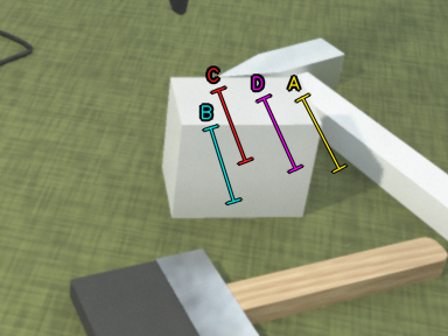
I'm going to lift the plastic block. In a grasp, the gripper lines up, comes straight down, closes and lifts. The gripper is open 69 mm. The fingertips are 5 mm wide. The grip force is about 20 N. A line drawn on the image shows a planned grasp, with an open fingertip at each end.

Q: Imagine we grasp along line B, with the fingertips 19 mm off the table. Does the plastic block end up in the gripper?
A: Yes
